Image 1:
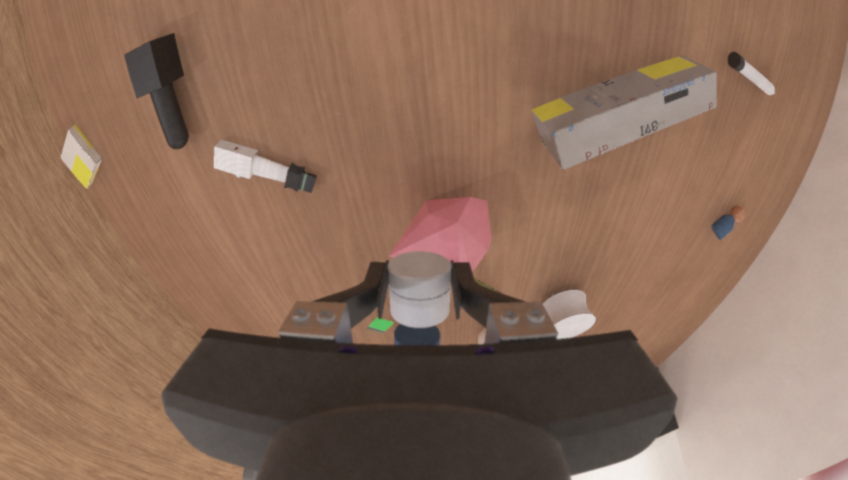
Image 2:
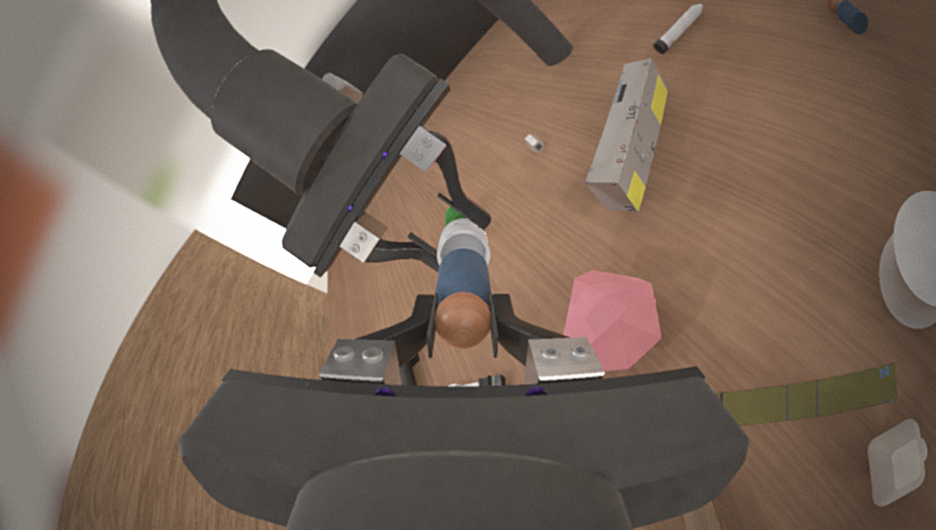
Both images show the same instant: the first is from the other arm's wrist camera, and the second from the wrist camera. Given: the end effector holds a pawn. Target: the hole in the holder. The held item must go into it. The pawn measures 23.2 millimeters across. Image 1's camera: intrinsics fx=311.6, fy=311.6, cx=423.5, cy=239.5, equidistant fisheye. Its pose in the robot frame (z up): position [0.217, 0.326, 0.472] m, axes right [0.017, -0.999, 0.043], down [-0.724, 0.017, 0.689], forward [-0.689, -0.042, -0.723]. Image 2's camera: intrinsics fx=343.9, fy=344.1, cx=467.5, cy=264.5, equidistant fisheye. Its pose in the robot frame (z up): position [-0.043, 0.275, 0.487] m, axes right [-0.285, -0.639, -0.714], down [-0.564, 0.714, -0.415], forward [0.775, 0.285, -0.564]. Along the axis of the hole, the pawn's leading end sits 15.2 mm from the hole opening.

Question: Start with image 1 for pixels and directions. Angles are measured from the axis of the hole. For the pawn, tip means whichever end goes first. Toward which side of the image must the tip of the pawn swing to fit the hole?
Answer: Left
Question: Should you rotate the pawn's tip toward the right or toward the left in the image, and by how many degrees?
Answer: Toward the left, 3°
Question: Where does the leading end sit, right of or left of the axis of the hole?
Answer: Left
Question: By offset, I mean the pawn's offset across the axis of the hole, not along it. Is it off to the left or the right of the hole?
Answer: left
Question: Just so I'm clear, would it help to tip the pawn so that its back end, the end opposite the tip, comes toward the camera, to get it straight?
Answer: Yes
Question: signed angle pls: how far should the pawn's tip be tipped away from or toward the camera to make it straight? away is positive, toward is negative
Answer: +2°
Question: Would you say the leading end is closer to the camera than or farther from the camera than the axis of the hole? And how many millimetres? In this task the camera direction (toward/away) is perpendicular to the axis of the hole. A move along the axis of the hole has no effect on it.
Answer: Farther, 1.3 mm
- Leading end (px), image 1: (417, 333)
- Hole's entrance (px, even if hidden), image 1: (420, 309)
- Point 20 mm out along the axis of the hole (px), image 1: (420, 342)
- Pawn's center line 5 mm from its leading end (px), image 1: (416, 340)
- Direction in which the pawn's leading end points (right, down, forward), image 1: [0.05, -0.91, -0.41]
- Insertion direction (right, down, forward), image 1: [0.00, -0.93, -0.38]
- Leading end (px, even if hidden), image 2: (463, 270)
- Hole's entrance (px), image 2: (463, 255)
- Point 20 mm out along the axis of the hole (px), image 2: (463, 270)
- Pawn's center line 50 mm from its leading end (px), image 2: (462, 335)
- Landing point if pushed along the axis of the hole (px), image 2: (463, 259)
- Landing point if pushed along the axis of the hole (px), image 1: (416, 308)
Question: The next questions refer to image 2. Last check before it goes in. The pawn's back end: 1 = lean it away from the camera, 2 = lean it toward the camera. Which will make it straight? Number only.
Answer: 2
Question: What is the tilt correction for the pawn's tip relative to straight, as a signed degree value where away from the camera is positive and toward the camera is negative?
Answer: +4°
